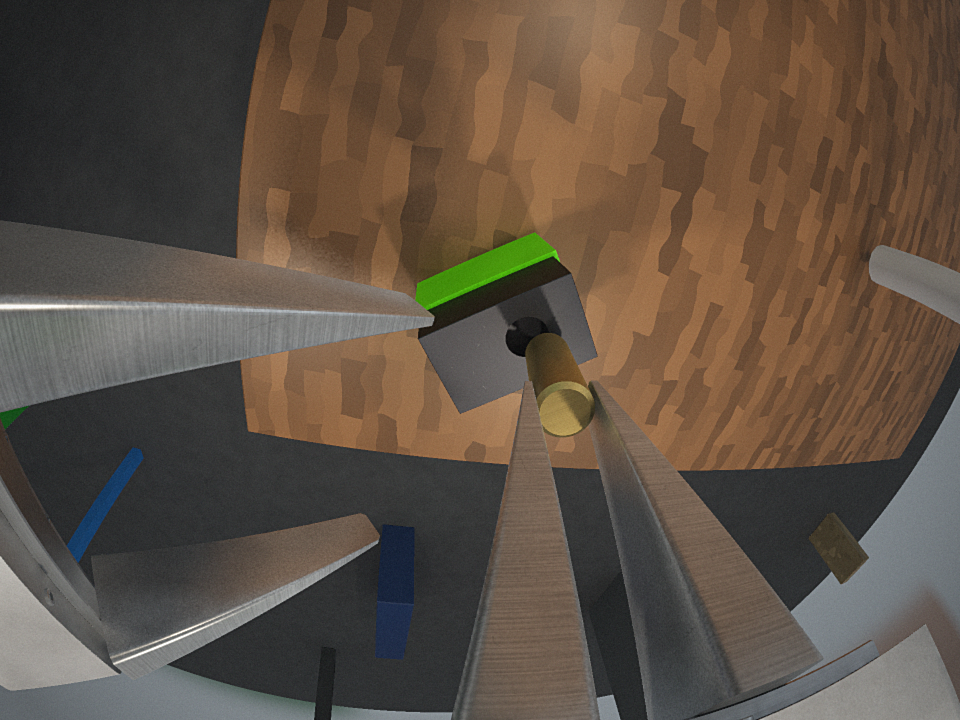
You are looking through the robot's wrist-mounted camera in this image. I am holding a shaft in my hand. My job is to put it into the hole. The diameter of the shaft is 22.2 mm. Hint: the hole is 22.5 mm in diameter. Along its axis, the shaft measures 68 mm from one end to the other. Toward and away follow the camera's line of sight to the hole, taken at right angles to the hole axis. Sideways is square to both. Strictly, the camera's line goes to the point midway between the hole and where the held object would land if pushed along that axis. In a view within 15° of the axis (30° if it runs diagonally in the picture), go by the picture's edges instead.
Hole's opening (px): [527, 337]
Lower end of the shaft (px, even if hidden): [547, 353]
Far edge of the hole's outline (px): [536, 354]
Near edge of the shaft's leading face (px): [539, 337]
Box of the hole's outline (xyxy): [505, 316, 548, 357]
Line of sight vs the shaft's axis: 19°
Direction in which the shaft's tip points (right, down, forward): [0.06, -0.31, 0.95]
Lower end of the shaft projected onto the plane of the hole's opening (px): [544, 348]
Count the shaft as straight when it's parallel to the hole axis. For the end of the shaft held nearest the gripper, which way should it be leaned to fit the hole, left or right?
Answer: right
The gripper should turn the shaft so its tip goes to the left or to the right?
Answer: So the tip goes to the left.
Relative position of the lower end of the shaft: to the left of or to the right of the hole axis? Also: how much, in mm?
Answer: 5.3 mm right
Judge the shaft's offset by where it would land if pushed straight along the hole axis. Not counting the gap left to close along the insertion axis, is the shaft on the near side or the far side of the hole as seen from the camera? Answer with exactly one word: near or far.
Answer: far
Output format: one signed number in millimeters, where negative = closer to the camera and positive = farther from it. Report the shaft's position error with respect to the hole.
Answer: 10.3
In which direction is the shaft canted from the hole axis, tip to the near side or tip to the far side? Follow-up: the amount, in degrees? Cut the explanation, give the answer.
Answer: 13° to the far side
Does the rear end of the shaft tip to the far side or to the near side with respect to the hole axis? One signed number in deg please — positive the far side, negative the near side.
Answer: -13
